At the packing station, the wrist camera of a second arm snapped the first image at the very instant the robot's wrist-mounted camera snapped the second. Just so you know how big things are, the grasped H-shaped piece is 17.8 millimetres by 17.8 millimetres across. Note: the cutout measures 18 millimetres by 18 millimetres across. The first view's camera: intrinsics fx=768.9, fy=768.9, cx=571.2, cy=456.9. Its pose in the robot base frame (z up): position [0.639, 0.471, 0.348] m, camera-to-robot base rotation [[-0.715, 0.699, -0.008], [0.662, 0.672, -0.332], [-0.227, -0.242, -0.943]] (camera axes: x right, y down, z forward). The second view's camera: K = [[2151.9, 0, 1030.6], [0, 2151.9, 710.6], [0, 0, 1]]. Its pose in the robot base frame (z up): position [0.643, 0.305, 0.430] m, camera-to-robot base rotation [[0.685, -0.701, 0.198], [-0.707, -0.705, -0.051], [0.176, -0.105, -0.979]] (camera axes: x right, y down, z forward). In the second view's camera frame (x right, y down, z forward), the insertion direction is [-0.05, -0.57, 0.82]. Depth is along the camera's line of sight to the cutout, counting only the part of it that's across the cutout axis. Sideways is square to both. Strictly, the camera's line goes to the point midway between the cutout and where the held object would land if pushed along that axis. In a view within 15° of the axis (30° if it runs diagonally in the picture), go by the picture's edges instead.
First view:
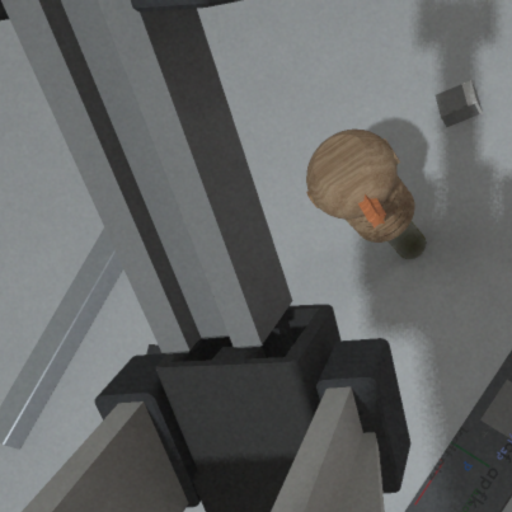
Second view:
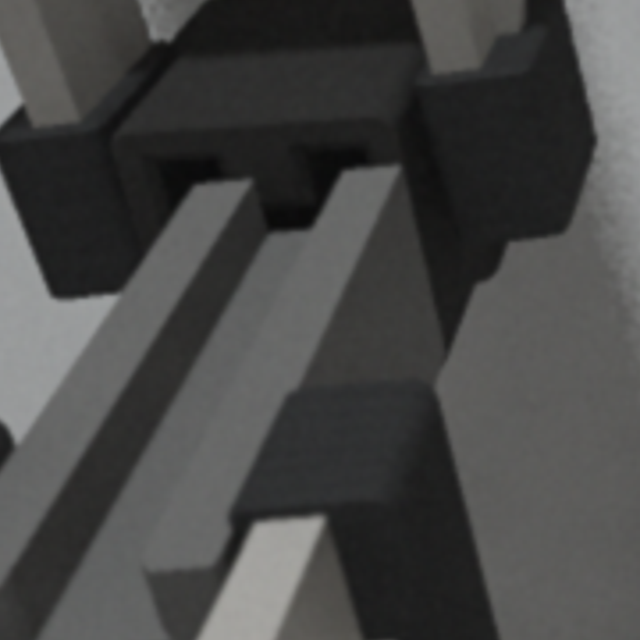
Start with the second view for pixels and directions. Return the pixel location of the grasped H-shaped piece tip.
[325, 269]
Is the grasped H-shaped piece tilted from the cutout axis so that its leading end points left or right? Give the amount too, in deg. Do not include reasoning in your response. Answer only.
1° left
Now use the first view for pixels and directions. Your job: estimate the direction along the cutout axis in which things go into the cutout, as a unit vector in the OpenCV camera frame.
[0.06, 0.82, 0.57]
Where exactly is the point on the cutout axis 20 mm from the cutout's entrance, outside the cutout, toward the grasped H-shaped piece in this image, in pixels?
[213, 224]
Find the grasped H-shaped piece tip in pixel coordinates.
[231, 328]
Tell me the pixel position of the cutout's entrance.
[249, 333]
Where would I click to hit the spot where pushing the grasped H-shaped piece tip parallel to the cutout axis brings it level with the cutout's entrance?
[232, 331]
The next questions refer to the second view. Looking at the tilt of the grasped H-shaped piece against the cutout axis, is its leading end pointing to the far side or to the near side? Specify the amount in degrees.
2° to the far side
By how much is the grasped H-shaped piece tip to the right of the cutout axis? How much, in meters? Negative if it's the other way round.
+0.0035
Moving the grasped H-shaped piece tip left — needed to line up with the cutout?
Yes
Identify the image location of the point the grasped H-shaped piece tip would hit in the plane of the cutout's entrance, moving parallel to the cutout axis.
[326, 266]
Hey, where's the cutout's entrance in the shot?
[283, 256]
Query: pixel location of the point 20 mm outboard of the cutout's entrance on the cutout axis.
[226, 353]
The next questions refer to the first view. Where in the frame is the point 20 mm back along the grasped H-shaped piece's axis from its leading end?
[189, 220]
